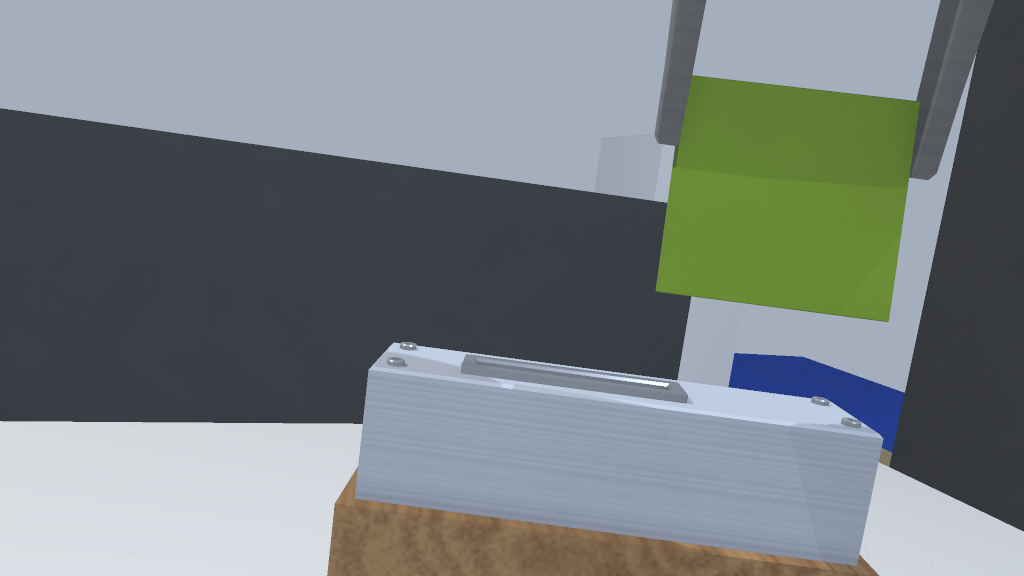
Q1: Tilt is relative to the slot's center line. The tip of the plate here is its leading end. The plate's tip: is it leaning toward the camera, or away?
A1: toward

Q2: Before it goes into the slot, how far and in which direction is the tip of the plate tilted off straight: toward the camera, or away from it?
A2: 6° toward the camera

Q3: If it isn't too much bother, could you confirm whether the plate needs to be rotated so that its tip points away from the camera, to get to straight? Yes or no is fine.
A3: Yes

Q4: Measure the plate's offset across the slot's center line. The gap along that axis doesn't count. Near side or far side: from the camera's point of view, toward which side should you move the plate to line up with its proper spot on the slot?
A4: Far side

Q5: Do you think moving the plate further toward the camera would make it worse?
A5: Yes

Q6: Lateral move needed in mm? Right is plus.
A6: -42.2 mm

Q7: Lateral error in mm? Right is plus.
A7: 42.2 mm

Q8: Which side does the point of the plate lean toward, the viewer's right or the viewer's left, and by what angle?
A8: The viewer's right, 2°

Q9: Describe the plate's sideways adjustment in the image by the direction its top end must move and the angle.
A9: Right, 2°
